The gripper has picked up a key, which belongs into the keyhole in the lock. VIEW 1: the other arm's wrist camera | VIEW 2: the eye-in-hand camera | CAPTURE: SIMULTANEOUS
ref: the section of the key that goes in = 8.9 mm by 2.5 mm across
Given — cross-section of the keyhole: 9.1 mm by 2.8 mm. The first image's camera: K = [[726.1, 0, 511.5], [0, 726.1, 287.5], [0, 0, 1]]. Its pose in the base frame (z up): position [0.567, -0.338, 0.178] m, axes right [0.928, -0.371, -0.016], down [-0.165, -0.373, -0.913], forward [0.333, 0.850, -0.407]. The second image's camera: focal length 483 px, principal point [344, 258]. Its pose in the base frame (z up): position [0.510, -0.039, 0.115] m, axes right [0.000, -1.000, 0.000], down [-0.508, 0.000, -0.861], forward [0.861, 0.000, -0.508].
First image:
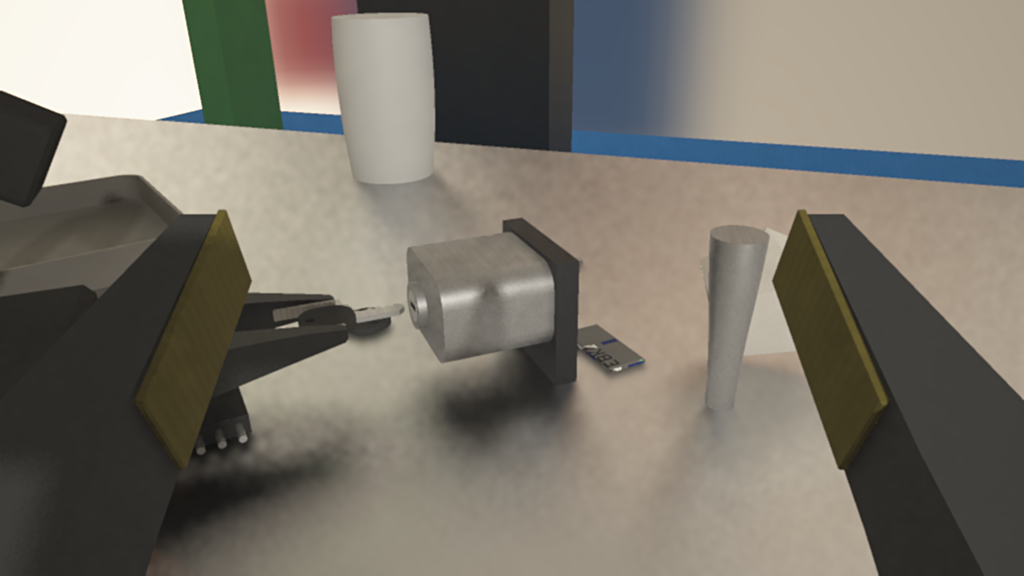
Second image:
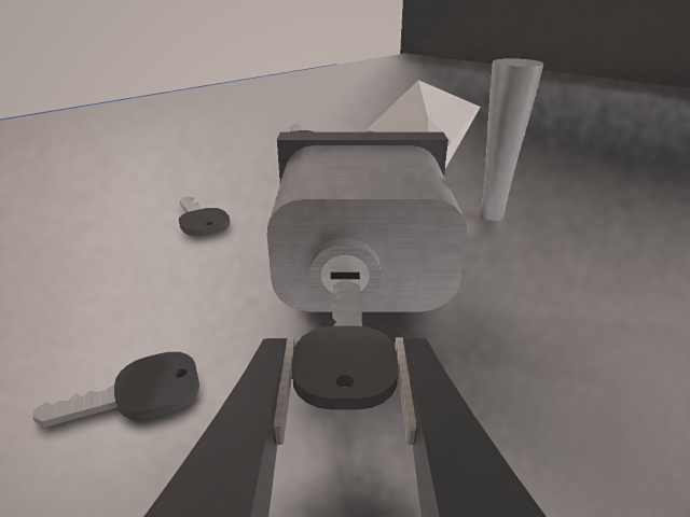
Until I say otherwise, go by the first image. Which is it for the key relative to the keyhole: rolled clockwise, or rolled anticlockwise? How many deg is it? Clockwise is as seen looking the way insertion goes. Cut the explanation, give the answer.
0°
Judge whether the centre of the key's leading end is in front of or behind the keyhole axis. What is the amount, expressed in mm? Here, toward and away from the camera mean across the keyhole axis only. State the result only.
0 mm
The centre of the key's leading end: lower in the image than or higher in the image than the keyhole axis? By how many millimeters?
0 mm
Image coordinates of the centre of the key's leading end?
[403, 307]
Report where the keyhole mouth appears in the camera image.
[412, 306]
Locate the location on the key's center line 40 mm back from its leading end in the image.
[315, 323]
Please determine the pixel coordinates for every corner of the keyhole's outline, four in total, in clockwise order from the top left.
[410, 299], [415, 307], [415, 312], [410, 304]
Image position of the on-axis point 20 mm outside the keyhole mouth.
[370, 313]
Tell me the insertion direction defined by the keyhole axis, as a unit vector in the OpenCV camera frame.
[0.93, -0.16, 0.33]
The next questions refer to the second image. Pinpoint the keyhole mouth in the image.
[345, 275]
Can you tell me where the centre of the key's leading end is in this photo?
[344, 283]
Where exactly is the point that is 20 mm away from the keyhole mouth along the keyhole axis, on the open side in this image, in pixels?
[345, 315]
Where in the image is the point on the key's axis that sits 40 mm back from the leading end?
[345, 380]
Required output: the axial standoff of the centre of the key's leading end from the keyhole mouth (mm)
4 mm
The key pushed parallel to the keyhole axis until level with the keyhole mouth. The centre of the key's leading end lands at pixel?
[344, 275]
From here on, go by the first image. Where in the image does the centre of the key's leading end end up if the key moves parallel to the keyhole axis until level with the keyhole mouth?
[412, 306]
